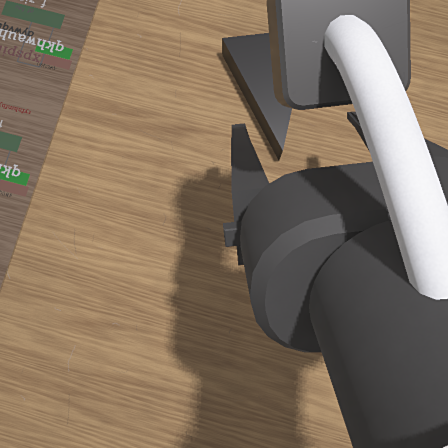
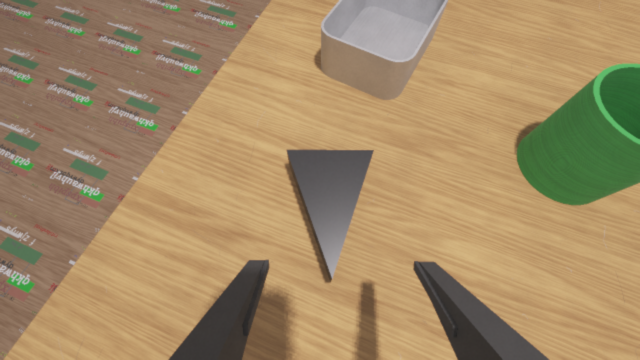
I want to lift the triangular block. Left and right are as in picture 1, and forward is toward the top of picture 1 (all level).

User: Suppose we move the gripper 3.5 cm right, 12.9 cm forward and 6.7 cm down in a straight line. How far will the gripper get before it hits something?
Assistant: All the way
